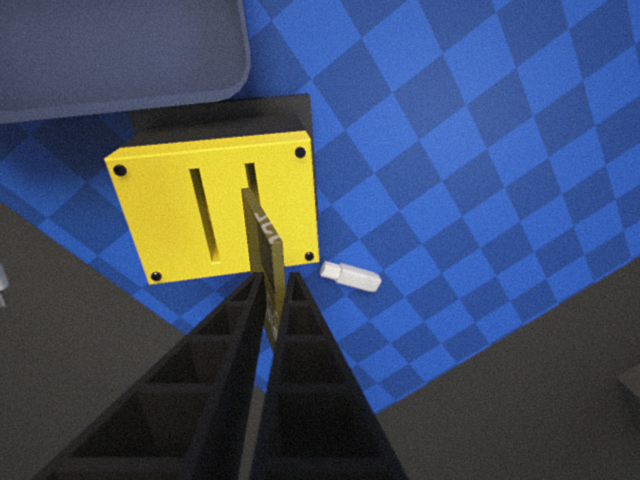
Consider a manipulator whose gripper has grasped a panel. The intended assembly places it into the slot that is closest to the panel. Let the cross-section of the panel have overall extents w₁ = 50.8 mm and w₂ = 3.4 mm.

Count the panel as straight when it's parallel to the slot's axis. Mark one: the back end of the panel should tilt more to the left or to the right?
left
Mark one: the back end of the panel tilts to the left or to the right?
right
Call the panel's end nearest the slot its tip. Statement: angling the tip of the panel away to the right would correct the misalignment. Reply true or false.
true
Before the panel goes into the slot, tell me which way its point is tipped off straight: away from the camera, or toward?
Away
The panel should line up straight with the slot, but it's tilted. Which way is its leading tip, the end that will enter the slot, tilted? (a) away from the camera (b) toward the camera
a
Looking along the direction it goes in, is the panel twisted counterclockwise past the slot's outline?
No.
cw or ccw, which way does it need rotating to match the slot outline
ccw
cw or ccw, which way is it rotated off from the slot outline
cw
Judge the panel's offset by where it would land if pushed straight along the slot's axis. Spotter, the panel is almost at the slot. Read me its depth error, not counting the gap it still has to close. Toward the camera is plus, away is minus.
+1.3 mm
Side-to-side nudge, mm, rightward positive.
2.2 mm
